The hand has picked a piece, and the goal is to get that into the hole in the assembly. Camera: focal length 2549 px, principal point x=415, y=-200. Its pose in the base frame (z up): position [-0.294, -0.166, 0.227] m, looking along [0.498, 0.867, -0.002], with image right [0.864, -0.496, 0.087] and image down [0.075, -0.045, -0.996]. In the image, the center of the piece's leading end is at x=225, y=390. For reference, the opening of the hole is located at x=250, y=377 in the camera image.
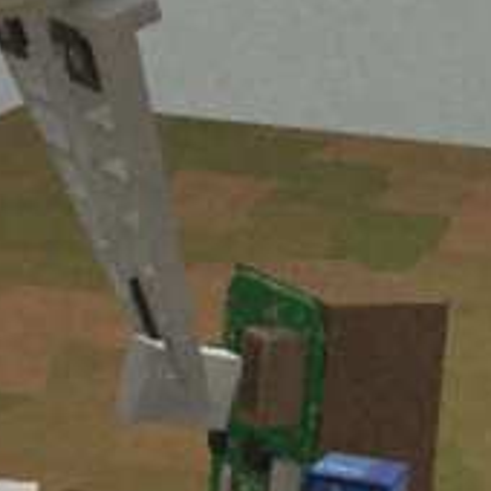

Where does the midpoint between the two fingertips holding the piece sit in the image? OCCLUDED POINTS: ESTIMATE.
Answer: x=188, y=403
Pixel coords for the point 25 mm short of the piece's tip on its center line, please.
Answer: x=139, y=379
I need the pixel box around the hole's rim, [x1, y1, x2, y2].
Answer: [239, 336, 261, 418]
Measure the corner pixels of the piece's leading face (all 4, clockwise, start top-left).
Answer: x=226, y=350, x=243, y=358, x=225, y=430, x=208, y=420
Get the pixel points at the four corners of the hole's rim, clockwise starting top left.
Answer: x=245, y=336, x=261, y=344, x=255, y=418, x=239, y=409
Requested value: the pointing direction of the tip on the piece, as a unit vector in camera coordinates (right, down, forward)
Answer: [0.80, 0.23, 0.56]
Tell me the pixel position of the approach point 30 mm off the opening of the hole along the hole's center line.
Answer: x=140, y=381
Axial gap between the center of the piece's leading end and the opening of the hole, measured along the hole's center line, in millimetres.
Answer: 8.8 mm
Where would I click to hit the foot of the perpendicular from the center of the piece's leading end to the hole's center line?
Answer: x=218, y=378
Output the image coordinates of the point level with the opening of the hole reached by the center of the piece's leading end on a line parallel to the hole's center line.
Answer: x=257, y=388
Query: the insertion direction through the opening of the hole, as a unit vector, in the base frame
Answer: [1.00, 0.00, 0.00]
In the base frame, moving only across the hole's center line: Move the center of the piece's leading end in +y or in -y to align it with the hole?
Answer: +y
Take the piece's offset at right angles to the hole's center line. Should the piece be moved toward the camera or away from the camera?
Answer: away from the camera
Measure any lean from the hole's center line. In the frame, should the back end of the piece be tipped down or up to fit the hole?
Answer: down
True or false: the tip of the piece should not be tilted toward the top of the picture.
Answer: False
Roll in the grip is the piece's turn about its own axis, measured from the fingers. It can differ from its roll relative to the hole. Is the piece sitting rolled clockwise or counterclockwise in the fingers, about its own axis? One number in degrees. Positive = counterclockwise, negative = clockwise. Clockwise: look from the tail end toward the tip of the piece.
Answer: 0
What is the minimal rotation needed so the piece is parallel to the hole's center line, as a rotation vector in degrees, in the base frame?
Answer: [0, -9, -5]
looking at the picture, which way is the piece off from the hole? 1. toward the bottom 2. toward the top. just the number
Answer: 1
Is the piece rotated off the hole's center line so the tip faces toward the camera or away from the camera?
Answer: Away
